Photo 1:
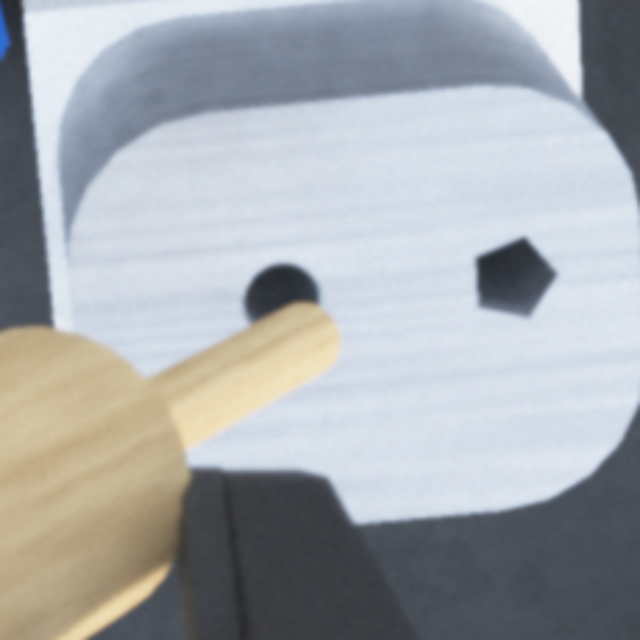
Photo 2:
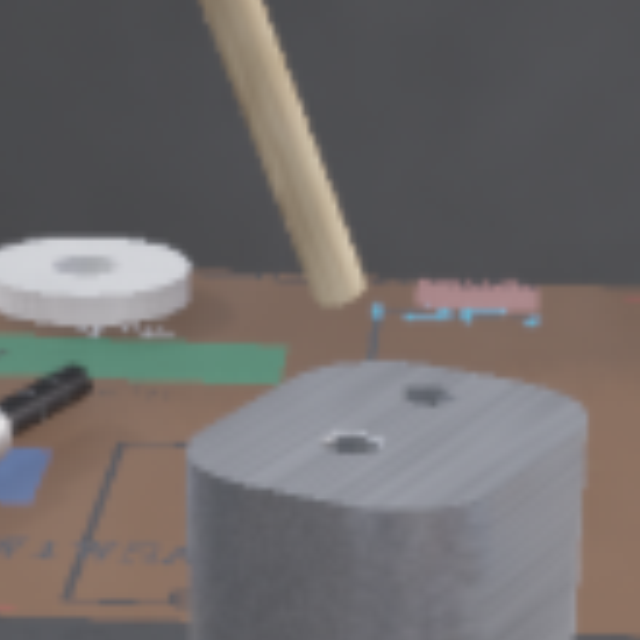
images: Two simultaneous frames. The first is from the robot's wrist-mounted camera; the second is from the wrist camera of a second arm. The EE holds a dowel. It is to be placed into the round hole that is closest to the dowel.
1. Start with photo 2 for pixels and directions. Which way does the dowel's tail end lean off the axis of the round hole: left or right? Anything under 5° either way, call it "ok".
Left

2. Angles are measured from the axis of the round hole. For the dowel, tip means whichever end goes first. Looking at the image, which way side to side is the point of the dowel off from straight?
Right

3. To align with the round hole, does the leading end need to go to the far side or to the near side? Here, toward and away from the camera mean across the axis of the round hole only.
Near side

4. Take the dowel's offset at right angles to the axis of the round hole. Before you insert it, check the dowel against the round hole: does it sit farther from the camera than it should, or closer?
Farther

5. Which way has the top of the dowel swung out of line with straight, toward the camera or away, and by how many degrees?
Toward the camera, 17°

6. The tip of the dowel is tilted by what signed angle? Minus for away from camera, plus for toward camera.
-17°
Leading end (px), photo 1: (305, 339)
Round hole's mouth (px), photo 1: (282, 301)
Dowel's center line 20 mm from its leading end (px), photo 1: (189, 401)
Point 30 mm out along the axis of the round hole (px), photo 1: (330, 459)
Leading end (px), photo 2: (339, 289)
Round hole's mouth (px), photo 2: (352, 443)
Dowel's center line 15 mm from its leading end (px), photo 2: (283, 140)
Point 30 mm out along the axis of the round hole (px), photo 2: (358, 96)
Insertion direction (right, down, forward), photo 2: [-0.04, 0.89, 0.46]
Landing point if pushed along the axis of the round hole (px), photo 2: (336, 438)
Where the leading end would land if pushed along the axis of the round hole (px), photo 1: (285, 275)
